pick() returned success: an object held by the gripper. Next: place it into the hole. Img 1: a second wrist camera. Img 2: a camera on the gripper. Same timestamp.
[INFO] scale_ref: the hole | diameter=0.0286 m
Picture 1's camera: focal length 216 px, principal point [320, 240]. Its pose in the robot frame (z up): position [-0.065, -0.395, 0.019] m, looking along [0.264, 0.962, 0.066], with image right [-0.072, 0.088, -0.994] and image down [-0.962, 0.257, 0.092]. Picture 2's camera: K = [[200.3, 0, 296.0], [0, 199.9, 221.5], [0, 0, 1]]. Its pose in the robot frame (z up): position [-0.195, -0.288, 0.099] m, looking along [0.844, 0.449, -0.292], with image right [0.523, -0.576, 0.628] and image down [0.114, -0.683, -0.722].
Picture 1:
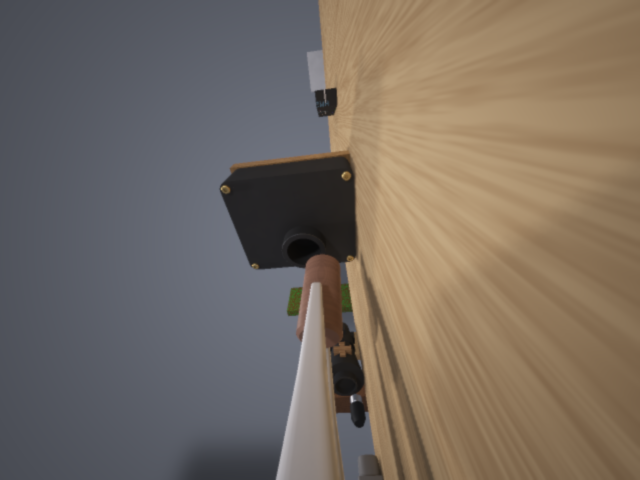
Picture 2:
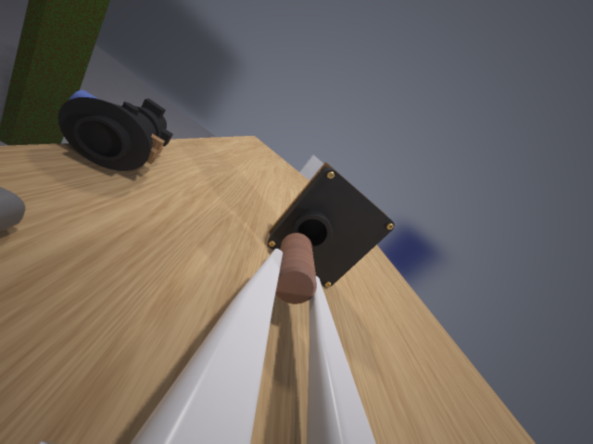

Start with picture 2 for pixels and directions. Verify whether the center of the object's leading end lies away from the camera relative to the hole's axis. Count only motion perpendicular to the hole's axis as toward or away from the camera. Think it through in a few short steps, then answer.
Picture 2: tip at [296, 246], hole at [312, 233]
Picture 1: tip at [323, 266], hole at [304, 252]
Let g be the gap along the axis, d the offset away from picture 2's camera, and s the offset to the right in picture 2
s ≈ -14.5 mm
In picture 2 it looks 10.9 mm out along the axis: 0.4 g + 0.91 d + 0.09 s = 10.9
In picture 1 it looks 9.6 mm out along the axis: 0.63 g - 0.62 d - 0.47 s = 9.6
Solving: g = 12.3 mm, d = 8.0 mm
Answer: yes

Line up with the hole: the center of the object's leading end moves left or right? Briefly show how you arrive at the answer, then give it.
Tip at [296, 246], hole at [312, 233]
Gap along the axis ≈ 12.3 mm
Pushed straight in, it lands at [296, 240]
Its miss has a component of 15.2 px left
Scale that way ≈ 1.05 px/mm
Offset = 15.2 / 1.05 = 14.5 mm
Answer: right

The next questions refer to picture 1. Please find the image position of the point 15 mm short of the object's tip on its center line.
[322, 279]

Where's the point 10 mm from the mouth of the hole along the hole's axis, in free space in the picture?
[303, 260]

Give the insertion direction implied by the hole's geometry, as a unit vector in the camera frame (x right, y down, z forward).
[0.00, -0.58, 0.81]

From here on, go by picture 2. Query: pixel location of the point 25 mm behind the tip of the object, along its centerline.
[295, 259]

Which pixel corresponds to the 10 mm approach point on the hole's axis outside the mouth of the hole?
[312, 237]

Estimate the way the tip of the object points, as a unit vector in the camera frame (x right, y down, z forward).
[0.02, -0.30, 0.95]

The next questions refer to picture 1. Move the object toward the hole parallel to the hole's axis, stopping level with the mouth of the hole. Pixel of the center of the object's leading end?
[322, 256]

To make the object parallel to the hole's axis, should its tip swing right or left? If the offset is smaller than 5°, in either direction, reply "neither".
neither

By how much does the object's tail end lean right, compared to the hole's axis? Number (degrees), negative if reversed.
-3
